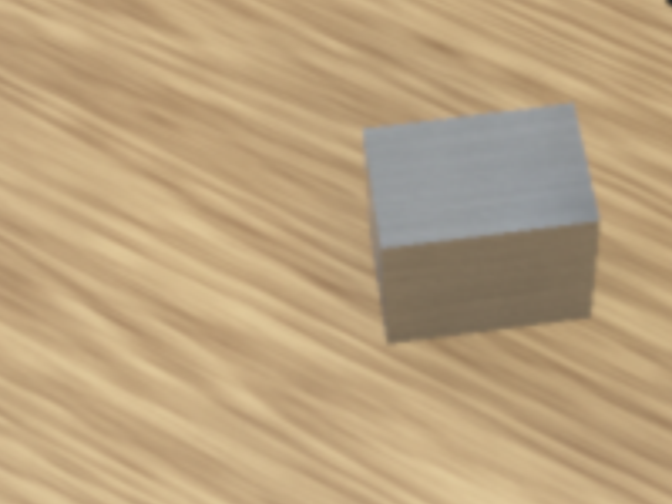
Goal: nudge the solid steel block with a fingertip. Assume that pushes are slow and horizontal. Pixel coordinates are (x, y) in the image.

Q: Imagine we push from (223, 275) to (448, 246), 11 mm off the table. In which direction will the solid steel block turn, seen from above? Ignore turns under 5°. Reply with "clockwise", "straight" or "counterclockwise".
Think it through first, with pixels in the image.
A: In the image, it goes mostly right.
The center of mass is at (479, 225). Projected to the push's height, it's at (478, 243).
The push's line passes through the center of mass.
Pushing right, through the center of mass, slides it with almost no turn.
Answer: straight
